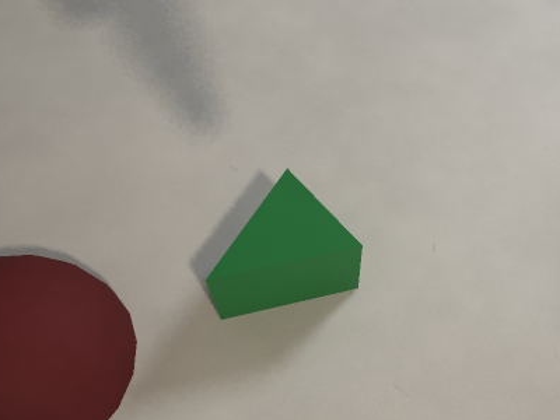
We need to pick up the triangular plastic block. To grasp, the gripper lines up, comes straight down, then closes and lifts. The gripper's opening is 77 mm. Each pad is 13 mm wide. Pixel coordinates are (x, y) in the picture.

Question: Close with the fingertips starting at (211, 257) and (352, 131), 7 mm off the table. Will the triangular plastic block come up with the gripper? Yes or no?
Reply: No
